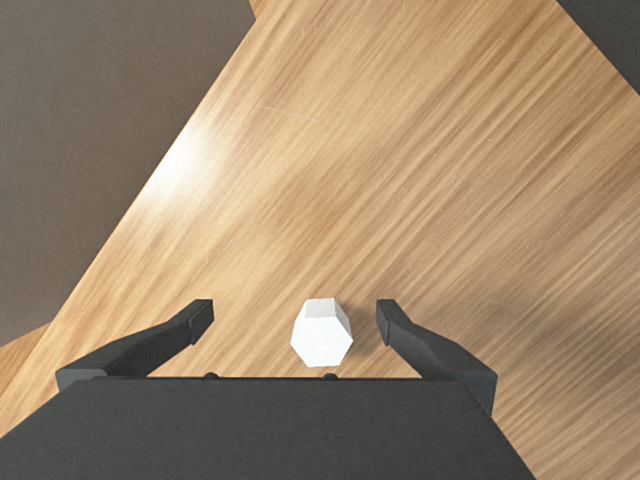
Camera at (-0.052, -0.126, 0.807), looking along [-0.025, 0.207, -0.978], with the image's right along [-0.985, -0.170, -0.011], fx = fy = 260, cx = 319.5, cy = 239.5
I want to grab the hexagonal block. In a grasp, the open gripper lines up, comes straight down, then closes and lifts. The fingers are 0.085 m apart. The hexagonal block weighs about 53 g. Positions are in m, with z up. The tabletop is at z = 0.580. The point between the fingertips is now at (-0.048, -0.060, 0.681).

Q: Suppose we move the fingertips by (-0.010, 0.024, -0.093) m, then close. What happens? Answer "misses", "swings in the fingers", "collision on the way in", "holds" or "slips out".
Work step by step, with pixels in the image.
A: Open fingertips: (264, 287) and (359, 287)
Their height above the table: 0.008 m
Way in: clear.
Between the pads: nothing. They close 0.008 m to the side of it.
Answer: misses

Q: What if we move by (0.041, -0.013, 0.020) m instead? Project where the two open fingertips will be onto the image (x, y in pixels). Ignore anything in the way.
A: (104, 289) and (298, 290)

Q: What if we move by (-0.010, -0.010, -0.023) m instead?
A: (248, 279) and (388, 280)

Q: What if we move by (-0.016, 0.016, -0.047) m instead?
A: (261, 302) and (380, 302)

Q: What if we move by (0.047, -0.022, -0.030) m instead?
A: (161, 242) and (298, 242)
